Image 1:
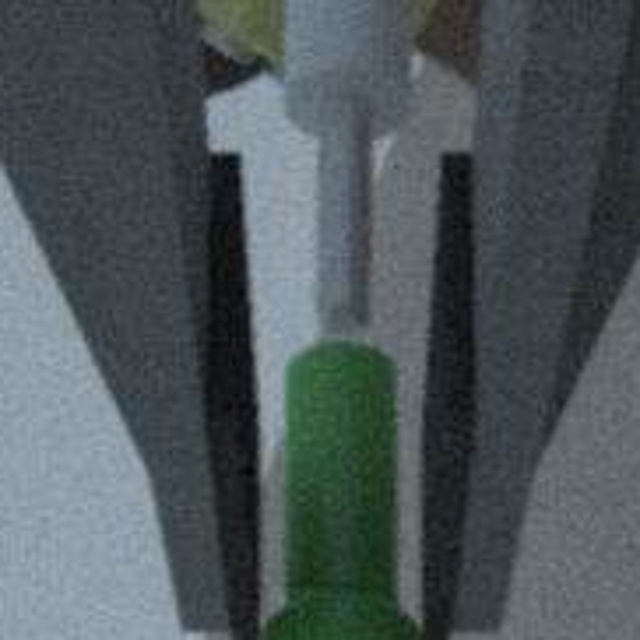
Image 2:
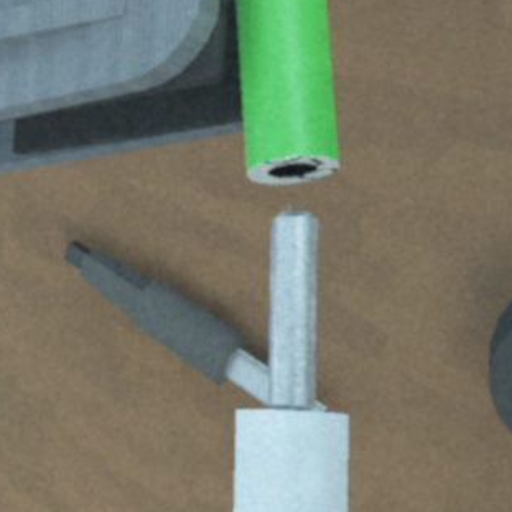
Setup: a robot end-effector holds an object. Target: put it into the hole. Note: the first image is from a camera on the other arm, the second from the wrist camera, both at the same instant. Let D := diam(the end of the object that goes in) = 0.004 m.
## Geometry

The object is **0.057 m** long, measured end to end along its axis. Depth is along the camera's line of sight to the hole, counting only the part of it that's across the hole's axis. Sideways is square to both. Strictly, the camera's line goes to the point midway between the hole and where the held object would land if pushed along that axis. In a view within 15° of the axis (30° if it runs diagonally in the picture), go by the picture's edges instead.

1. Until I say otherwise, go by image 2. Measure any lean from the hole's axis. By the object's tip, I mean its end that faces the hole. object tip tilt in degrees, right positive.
5
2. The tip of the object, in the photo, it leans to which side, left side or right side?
right
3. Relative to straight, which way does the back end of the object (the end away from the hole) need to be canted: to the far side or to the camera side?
Camera side
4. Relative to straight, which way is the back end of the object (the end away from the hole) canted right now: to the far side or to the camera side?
Far side
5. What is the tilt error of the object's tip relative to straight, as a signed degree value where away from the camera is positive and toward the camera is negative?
-4°
